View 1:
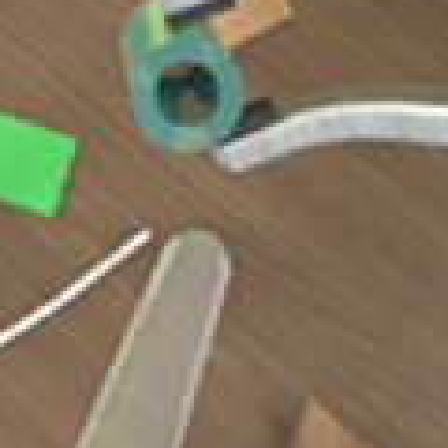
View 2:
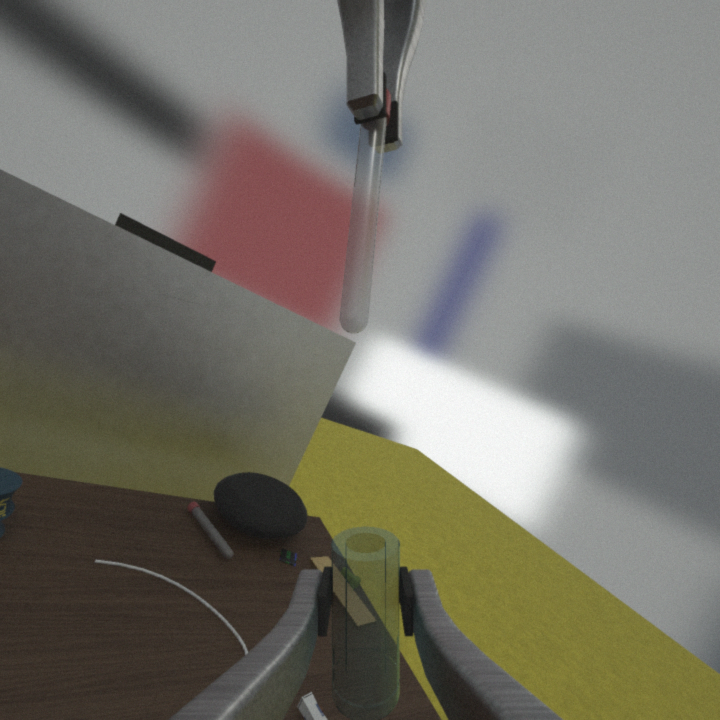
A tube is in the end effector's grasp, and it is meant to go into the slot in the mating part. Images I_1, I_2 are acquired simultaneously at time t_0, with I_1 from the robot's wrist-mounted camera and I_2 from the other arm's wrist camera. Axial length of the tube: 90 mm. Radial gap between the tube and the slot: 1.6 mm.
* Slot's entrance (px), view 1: (187, 94)
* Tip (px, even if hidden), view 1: (199, 255)
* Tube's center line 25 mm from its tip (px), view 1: (172, 327)
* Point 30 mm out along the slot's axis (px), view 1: (203, 139)
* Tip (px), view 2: (352, 332)
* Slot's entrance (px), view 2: (365, 542)
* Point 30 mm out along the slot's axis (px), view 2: (365, 446)
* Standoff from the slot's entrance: 65.4 mm
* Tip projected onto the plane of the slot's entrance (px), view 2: (352, 532)
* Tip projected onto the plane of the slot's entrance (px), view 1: (165, 127)
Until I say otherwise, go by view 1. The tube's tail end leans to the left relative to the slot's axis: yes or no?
Yes
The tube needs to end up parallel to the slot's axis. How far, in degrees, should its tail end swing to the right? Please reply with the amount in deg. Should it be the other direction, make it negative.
12
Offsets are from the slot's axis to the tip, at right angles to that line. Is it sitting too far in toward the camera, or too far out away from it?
Too far out away from it
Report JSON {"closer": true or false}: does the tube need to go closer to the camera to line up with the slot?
{"closer": true}
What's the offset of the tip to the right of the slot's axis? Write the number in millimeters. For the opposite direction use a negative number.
-5.8
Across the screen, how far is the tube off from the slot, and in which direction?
5.8 mm to the left
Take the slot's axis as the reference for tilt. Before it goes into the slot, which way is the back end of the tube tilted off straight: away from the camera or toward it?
The back end is tilted 4° toward the camera.
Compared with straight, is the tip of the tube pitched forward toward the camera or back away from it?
The tip is pitched back away from the camera.
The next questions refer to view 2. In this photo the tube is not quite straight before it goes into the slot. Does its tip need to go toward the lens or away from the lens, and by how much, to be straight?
Away from the lens, 12°
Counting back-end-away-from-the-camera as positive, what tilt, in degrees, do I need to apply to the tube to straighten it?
-12 degrees
